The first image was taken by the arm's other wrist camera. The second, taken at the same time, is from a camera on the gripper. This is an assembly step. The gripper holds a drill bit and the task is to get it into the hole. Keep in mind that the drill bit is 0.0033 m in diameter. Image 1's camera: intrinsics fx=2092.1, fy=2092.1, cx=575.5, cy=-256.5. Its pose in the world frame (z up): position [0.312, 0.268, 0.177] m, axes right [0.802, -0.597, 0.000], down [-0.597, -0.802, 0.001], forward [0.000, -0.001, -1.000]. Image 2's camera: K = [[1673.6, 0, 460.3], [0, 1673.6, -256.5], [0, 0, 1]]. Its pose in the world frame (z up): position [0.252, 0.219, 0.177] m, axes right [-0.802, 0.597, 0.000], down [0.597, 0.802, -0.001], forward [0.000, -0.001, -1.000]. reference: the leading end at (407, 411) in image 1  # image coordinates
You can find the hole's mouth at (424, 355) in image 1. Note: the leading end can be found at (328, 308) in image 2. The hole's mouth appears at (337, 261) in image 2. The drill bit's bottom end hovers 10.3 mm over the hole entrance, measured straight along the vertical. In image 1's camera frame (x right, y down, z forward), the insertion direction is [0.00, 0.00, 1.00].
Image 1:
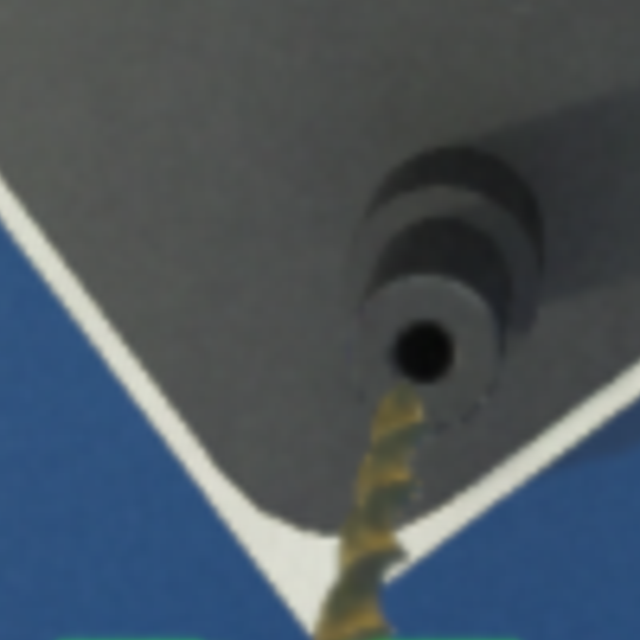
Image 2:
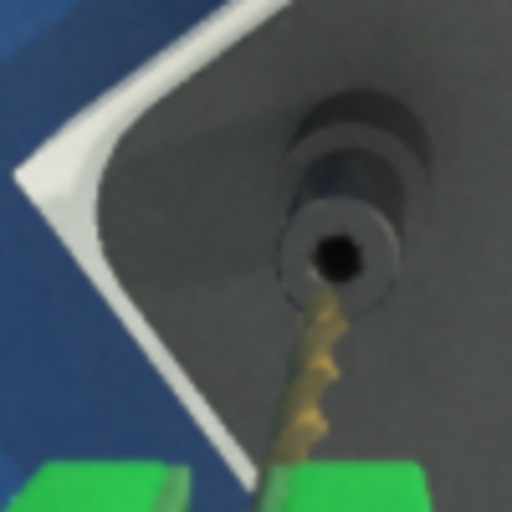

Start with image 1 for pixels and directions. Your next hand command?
It's lined up and straight, so guide it straight in.

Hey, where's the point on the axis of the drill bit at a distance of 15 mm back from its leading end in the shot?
(382, 513)

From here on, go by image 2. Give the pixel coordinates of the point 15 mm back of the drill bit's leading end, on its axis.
(307, 393)

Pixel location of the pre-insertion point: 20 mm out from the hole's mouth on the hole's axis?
(313, 360)

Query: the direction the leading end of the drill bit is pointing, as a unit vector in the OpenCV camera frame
[0.00, 0.00, 1.00]

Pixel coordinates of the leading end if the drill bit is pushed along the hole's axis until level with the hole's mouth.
(339, 261)

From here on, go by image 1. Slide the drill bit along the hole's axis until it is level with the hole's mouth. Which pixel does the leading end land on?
(421, 355)

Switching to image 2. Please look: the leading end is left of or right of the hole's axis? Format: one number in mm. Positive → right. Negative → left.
0.1
